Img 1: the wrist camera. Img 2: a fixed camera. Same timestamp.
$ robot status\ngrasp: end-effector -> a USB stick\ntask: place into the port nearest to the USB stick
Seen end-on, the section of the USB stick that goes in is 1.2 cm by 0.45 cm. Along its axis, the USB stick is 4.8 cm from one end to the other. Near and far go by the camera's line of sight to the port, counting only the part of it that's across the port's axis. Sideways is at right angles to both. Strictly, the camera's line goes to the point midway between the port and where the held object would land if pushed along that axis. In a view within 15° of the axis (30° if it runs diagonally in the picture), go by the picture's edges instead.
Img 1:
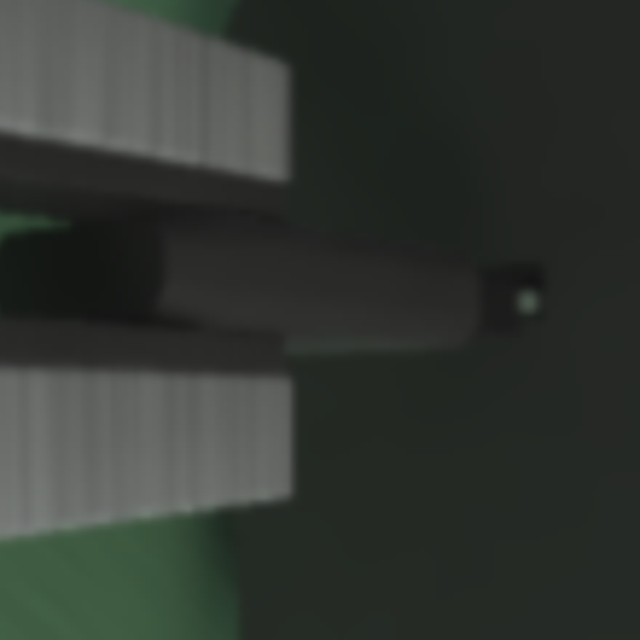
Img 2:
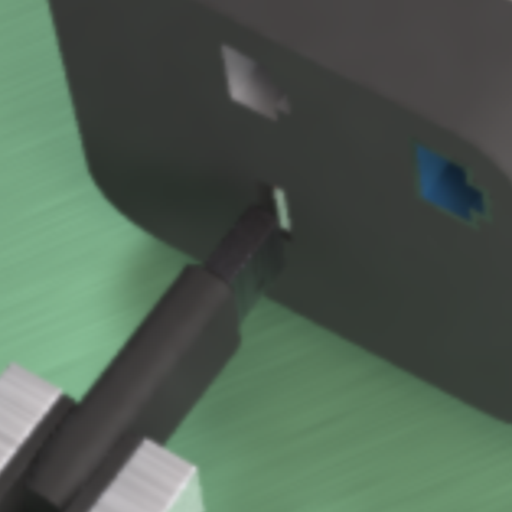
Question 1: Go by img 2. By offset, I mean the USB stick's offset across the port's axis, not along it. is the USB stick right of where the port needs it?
yes
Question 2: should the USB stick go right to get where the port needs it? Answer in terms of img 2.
no
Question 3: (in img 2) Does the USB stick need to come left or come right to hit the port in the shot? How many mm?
Left, 1.5 mm
